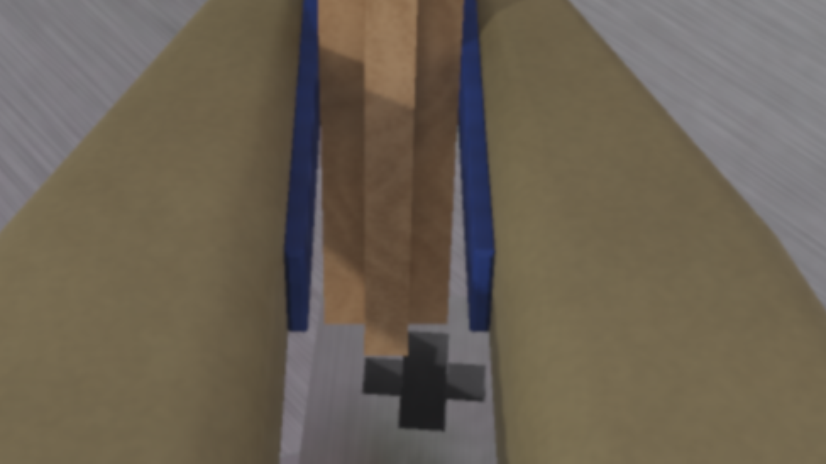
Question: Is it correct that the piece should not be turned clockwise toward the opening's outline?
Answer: No
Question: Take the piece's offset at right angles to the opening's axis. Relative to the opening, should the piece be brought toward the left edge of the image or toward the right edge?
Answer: It should be brought toward the right edge.
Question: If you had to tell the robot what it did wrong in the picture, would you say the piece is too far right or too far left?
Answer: I'd say it's too far left.
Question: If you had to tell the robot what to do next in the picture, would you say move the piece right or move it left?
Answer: I'd say move it right.
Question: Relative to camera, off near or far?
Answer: Near
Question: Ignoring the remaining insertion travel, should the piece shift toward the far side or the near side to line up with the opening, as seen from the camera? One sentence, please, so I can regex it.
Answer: It should shift toward the far side.
